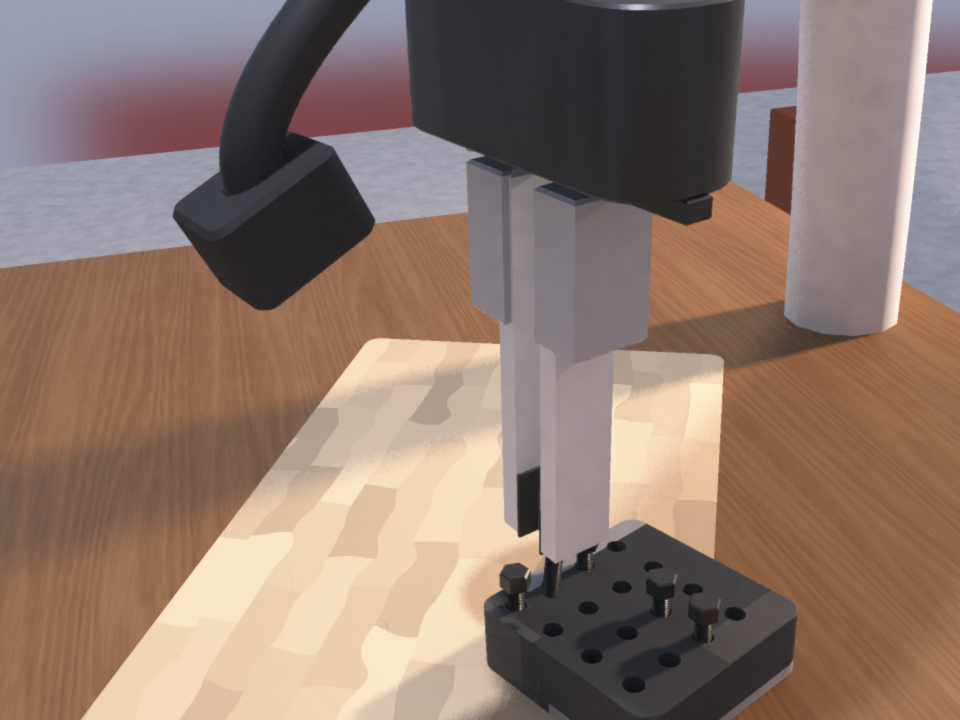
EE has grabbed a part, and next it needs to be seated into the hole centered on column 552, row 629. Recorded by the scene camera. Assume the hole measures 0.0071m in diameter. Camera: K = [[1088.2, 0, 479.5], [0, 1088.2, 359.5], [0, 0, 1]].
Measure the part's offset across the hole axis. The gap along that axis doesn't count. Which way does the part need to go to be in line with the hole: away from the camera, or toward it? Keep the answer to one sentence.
It needs to go toward the camera.
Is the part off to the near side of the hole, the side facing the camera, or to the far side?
far
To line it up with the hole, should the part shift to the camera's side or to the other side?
the camera's side
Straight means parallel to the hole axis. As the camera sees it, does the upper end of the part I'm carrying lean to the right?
Yes
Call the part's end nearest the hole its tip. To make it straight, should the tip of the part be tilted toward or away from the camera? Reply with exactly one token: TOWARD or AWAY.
TOWARD
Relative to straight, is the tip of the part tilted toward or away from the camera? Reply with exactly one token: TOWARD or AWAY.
AWAY
